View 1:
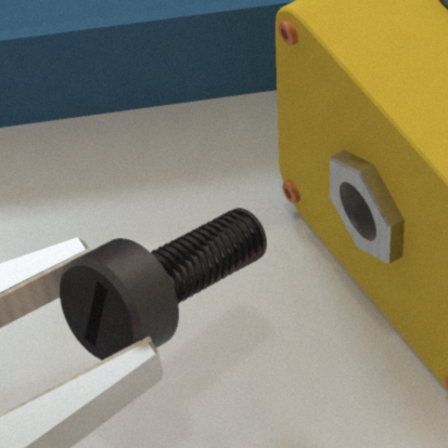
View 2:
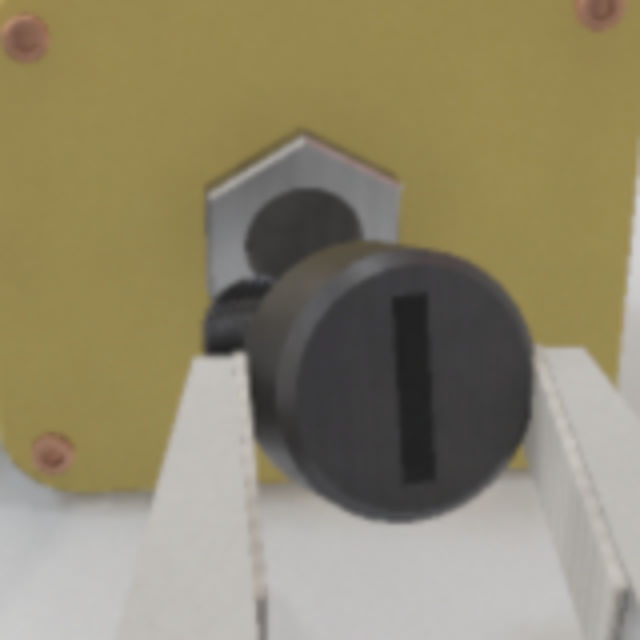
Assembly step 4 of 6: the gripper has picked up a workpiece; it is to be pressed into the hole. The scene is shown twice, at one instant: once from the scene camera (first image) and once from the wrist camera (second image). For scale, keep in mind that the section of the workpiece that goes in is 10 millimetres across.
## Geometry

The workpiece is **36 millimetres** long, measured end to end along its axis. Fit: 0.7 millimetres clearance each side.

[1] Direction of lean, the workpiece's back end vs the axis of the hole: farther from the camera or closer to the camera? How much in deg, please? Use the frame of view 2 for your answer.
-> 14° closer
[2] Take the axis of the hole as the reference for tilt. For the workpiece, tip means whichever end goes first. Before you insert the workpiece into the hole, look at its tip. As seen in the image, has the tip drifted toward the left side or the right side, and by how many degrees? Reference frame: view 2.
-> The left side, 16 degrees
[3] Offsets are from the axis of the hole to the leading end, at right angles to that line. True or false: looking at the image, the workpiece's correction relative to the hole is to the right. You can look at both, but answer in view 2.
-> True
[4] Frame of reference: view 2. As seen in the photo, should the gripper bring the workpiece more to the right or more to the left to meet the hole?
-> It should bring it more to the right.
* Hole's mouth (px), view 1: (357, 211)
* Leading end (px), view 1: (247, 233)
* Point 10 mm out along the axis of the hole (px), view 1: (309, 237)
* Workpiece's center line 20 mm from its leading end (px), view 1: (164, 277)
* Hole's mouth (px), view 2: (304, 243)
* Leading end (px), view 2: (253, 331)
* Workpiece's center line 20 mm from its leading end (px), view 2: (333, 360)
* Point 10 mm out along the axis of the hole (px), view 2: (318, 286)
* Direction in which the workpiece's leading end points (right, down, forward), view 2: [-0.22, -0.17, 0.96]
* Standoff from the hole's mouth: 0.018 m
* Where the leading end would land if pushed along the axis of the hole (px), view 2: (233, 250)
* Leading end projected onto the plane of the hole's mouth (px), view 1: (335, 187)
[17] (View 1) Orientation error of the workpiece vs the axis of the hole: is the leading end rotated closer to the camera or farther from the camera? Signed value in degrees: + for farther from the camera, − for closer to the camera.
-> 21
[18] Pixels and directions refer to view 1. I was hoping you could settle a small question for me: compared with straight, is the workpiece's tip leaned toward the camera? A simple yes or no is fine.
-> No
